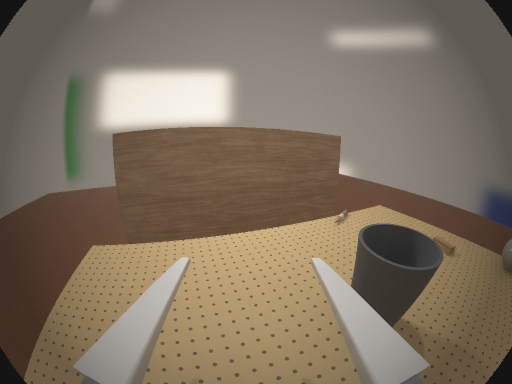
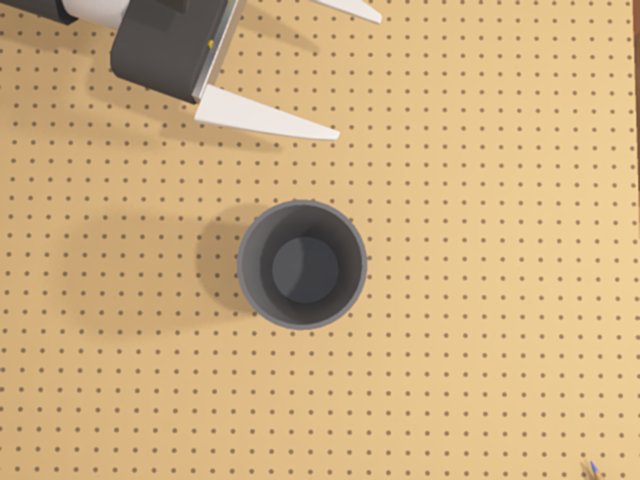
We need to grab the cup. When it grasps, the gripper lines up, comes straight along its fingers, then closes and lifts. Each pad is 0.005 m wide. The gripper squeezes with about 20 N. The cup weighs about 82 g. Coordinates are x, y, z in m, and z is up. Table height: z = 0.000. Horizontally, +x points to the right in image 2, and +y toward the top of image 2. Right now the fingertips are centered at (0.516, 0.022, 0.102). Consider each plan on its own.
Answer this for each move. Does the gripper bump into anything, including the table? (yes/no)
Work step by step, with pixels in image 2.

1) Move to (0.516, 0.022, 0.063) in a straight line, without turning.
Path of the gripper's tip: (359, 78) to (356, 95)
Height above the table: 0.102 m to 0.063 m
Nothing is in the way.
Answer: no

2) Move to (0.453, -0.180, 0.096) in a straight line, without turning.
Path of the gripper's tip: (359, 78) to (266, 378)
Height above the table: 0.102 m to 0.096 m
After 0.043 m, a finger hits the cup at (294, 200).
Answer: yes

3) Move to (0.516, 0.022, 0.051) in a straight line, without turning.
Path of the gripper's tip: (359, 78) to (355, 100)
Height above the table: 0.102 m to 0.051 m
Nothing is in the way.
Answer: no

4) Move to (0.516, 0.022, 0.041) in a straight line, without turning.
Path of the gripper's tip: (359, 78) to (354, 104)
Height above the table: 0.102 m to 0.041 m
Nothing is in the way.
Answer: no
